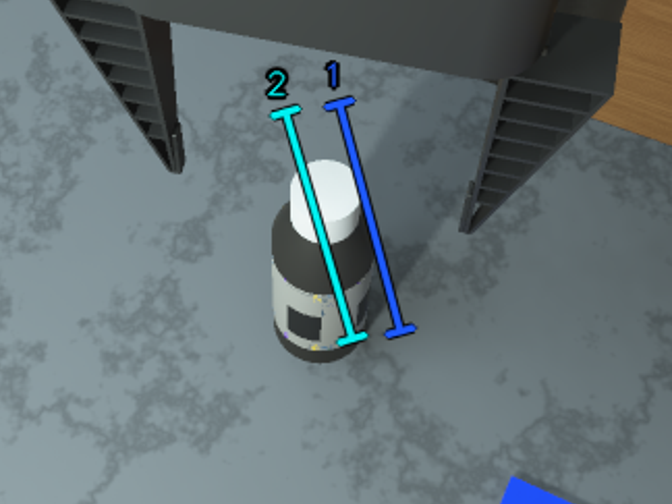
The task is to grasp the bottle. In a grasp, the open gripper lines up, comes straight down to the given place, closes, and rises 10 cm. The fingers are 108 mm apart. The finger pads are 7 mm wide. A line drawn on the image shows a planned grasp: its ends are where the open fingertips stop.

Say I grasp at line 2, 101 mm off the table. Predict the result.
It's held firmly, and lifts cleanly.
